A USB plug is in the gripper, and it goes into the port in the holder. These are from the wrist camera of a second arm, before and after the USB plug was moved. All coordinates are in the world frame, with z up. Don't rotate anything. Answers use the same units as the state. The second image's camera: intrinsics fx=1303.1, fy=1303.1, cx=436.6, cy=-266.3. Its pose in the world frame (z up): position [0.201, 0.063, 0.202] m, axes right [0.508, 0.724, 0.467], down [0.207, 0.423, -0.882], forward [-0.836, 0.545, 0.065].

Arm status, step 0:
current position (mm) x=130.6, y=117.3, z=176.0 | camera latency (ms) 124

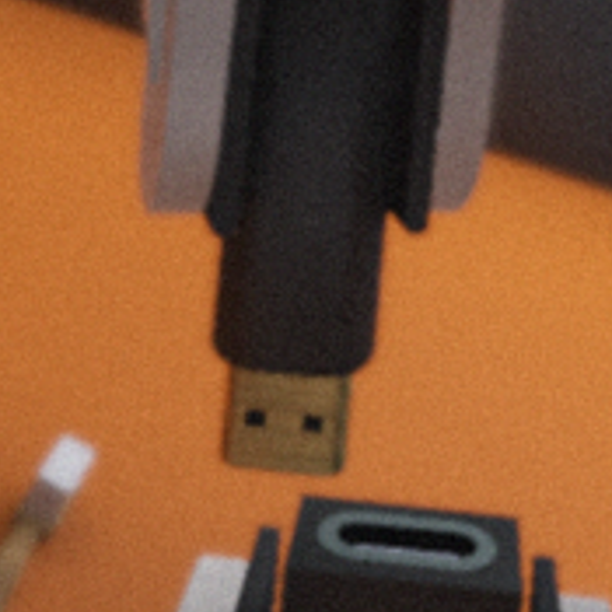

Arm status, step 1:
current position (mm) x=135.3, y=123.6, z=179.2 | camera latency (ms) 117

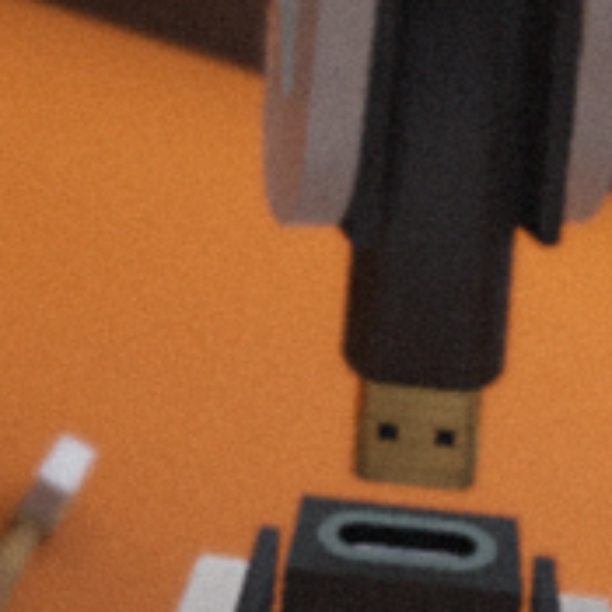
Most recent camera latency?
117 ms
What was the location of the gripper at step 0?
x=130.6, y=117.3, z=176.0
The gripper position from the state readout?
x=135.3, y=123.6, z=179.2
